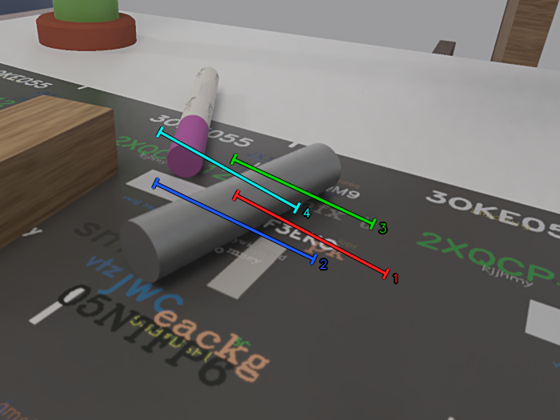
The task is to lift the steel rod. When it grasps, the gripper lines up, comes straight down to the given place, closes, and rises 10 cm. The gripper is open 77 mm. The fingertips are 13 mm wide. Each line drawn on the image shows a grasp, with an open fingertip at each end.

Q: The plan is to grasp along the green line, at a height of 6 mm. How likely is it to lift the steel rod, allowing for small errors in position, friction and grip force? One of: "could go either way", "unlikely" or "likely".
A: likely
